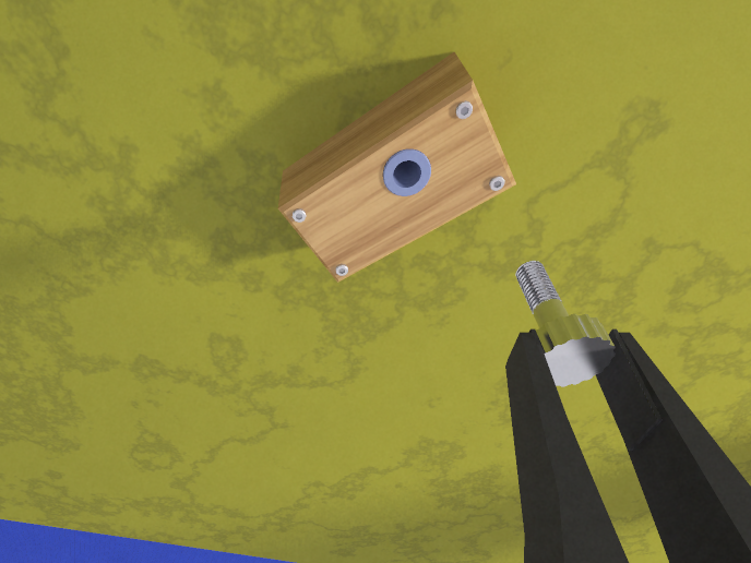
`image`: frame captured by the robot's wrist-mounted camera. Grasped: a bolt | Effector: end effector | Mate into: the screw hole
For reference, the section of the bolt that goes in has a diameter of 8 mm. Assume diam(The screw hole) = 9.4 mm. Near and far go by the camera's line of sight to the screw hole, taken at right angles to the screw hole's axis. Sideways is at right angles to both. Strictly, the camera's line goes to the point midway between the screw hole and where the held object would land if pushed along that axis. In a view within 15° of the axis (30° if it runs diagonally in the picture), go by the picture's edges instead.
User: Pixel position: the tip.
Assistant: (528,270)

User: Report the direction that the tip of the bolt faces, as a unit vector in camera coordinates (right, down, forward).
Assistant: [-0.05, -0.77, 0.64]

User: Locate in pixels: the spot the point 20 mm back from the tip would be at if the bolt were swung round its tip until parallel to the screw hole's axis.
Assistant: (550,314)

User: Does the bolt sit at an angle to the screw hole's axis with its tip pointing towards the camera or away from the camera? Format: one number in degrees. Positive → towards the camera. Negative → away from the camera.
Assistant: 5

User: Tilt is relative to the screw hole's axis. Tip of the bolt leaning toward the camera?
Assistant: Yes

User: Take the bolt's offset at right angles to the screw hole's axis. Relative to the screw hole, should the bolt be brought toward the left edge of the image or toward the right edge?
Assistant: It should be brought toward the left edge.

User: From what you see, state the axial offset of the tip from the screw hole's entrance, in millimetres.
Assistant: 40

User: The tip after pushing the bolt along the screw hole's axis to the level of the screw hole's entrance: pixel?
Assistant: (496,203)

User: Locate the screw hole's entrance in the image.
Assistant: (407,174)

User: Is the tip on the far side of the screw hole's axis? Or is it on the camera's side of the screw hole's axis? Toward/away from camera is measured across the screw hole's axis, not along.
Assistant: Far side

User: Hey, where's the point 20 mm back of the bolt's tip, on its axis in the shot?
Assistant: (552,318)

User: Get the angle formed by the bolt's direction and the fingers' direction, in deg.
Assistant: 3

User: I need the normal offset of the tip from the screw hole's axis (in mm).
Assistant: 34
